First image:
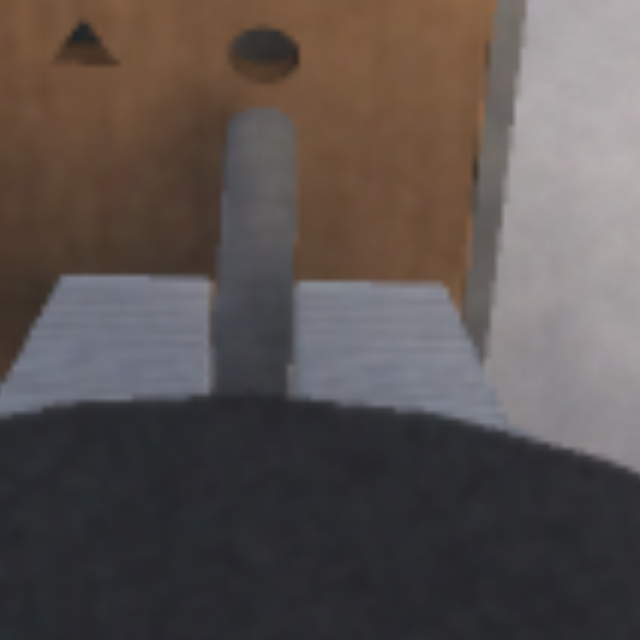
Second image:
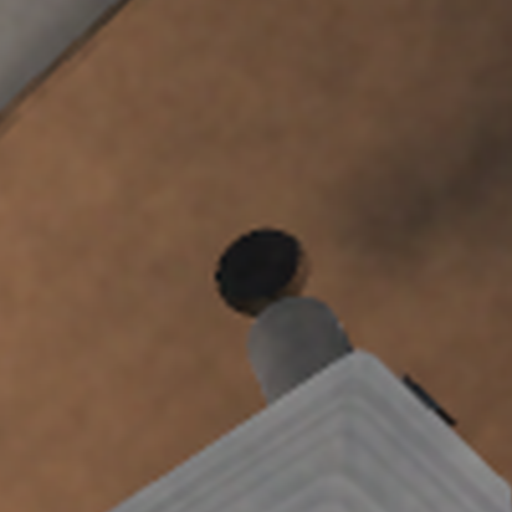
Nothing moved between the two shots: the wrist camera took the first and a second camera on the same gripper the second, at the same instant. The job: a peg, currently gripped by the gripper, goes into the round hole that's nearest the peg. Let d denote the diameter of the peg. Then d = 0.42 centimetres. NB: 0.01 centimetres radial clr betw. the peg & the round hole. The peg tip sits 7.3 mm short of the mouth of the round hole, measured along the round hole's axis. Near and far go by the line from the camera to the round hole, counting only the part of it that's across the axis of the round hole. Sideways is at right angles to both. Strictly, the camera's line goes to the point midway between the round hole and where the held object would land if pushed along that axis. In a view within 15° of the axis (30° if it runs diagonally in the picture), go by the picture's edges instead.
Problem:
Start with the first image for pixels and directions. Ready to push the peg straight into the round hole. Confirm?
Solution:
Yes. It's lined up and straight, so slide it straight in.
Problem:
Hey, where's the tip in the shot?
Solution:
(261, 134)
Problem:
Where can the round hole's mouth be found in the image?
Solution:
(264, 55)
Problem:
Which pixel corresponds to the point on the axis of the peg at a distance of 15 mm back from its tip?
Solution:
(254, 318)
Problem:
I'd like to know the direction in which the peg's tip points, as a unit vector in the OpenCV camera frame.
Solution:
[0.01, -0.59, 0.81]
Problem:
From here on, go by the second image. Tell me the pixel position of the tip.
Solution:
(294, 340)
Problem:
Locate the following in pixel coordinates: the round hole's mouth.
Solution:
(262, 272)
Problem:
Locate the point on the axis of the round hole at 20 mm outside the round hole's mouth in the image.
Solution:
(367, 493)
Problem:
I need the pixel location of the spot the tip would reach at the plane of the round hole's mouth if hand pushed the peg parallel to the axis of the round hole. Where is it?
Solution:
(261, 271)
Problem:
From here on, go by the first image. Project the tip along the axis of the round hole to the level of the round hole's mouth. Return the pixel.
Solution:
(265, 55)
